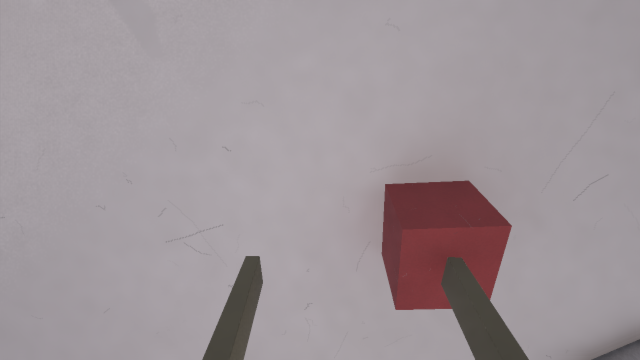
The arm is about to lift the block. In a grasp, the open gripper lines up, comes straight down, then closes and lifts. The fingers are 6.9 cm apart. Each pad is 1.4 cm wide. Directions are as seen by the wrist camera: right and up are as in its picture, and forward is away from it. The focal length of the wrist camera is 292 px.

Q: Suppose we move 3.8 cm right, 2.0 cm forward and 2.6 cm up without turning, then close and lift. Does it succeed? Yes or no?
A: Yes
